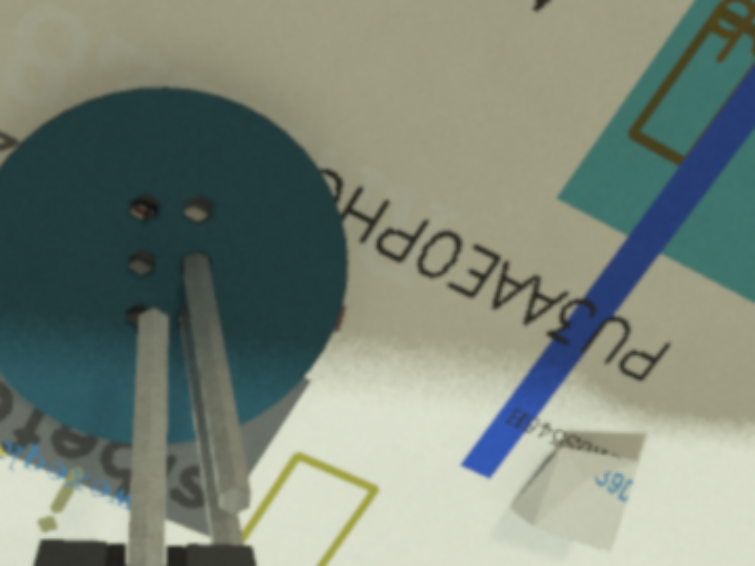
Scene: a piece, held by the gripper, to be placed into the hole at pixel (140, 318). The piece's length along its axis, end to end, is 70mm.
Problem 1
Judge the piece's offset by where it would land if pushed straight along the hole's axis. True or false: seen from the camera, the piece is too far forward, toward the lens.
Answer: True
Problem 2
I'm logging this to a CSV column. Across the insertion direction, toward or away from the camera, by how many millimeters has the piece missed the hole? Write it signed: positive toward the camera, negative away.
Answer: 19
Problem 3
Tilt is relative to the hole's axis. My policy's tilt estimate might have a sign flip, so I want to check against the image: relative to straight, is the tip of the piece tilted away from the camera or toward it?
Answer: The tip is tilted away from the camera.
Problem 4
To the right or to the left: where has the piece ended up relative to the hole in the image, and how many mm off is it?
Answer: To the right, 2 mm
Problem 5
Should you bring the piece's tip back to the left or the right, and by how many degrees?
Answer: The left, 3°
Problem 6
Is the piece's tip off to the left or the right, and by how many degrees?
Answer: The right, 3°
